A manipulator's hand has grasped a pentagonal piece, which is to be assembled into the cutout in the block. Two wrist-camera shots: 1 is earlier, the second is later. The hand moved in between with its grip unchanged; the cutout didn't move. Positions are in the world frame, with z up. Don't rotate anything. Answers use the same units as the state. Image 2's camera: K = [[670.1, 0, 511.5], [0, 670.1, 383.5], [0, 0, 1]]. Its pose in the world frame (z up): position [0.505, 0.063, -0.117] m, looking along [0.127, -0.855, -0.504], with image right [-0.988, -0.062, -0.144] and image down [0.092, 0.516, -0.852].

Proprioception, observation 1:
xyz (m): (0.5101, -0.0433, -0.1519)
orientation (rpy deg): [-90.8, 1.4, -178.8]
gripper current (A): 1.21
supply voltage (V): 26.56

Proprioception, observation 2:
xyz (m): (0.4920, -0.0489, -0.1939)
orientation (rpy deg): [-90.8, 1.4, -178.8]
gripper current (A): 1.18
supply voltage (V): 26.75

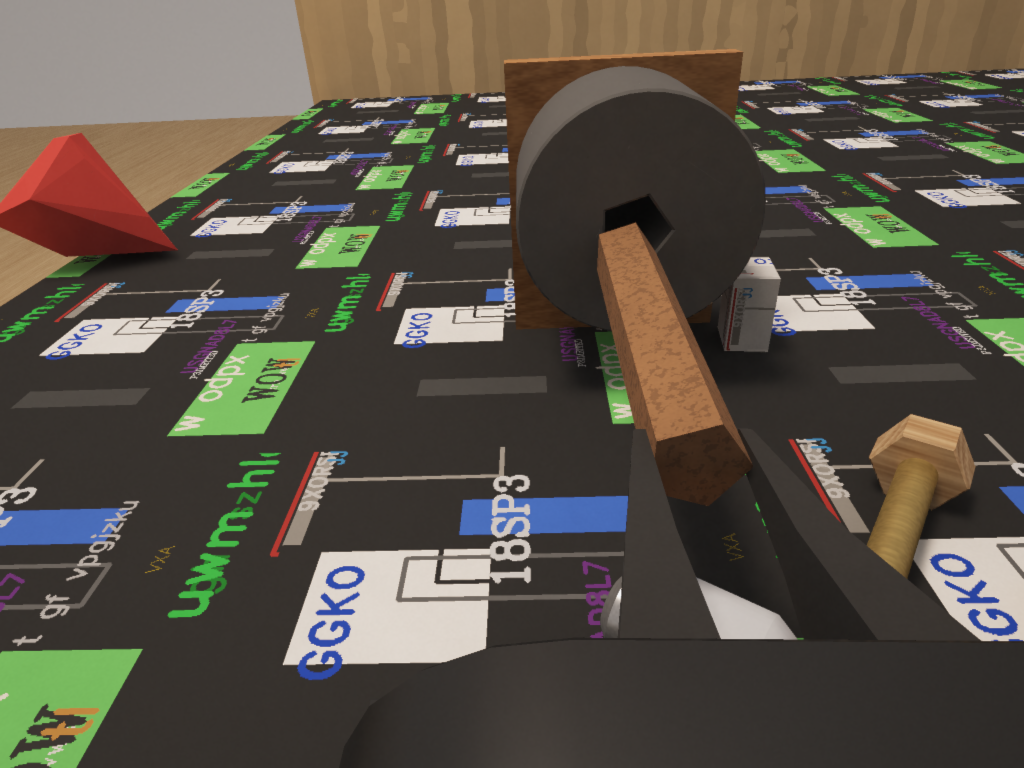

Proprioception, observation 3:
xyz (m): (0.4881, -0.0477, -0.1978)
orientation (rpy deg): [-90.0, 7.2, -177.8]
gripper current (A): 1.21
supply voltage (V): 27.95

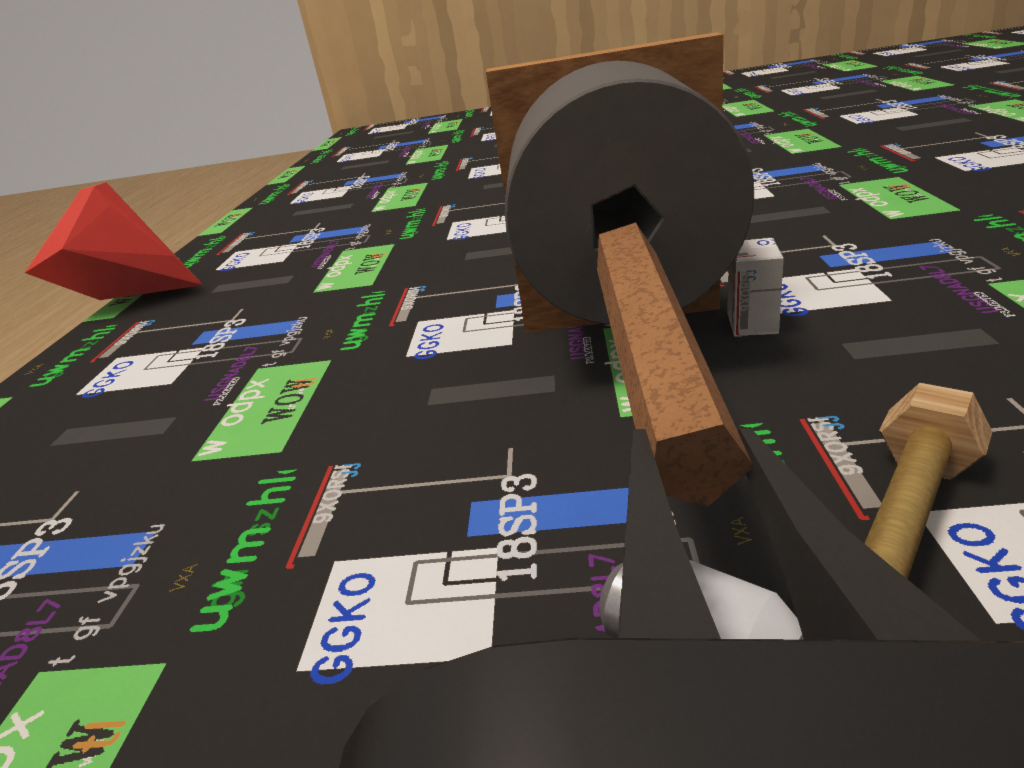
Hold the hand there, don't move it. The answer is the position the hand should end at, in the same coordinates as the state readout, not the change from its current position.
(0.4881, -0.0477, -0.1978)
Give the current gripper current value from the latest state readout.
1.21 A
